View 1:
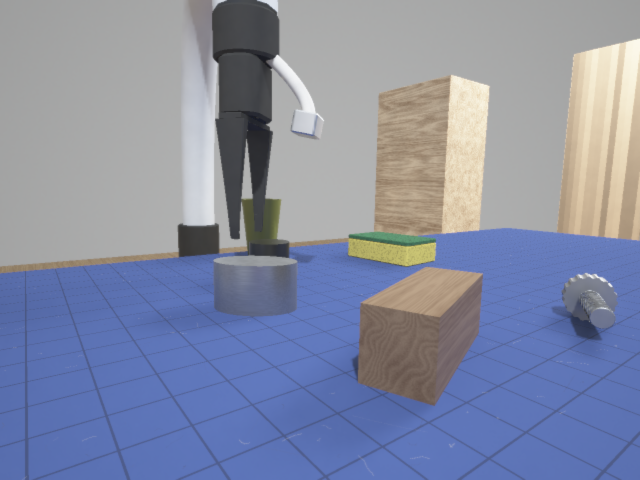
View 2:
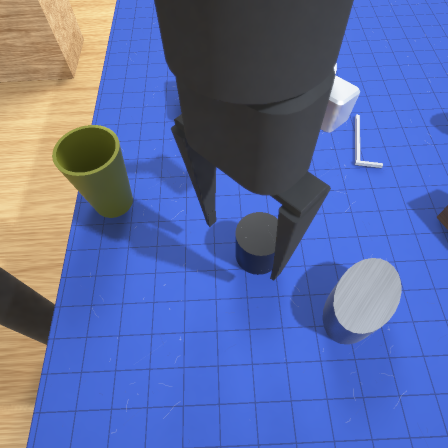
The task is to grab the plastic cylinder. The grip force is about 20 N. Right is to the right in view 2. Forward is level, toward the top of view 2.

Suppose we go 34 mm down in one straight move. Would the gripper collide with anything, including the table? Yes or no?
No
